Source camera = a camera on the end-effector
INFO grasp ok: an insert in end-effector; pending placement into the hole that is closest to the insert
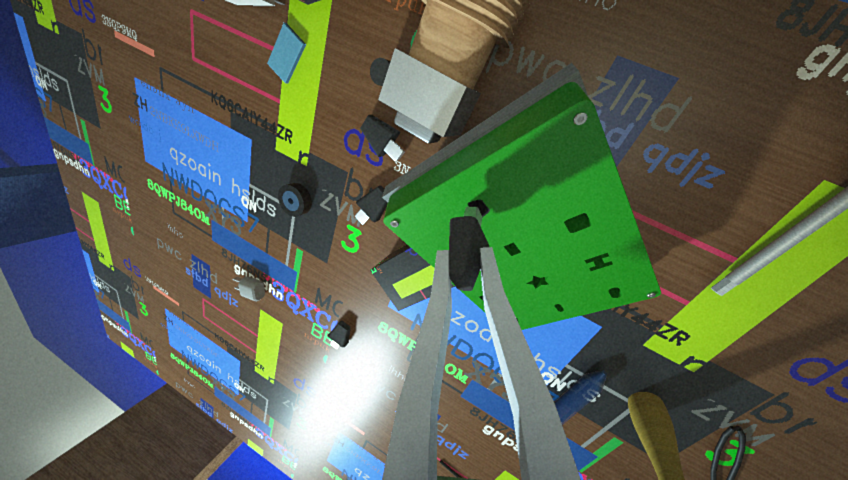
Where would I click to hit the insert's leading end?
(474, 213)
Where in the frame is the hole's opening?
(479, 208)
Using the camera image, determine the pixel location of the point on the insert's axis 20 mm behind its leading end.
(467, 247)
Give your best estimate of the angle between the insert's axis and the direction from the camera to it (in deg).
49°
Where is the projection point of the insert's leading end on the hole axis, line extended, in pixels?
(479, 211)
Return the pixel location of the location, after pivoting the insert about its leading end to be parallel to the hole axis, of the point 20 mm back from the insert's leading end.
(476, 243)
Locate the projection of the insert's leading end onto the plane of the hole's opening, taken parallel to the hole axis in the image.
(474, 210)
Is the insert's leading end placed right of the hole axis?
No
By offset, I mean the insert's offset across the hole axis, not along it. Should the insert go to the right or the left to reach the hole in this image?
The right
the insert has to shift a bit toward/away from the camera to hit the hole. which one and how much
toward, 1.1 mm
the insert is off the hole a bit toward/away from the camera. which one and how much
away, 1.1 mm
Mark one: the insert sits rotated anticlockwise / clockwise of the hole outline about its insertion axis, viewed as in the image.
clockwise
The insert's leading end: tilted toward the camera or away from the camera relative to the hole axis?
Toward
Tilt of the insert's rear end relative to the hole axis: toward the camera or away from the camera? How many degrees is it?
Away, 8°
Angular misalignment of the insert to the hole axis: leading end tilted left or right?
Right
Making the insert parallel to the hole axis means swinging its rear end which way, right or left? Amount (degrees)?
Right, 11°
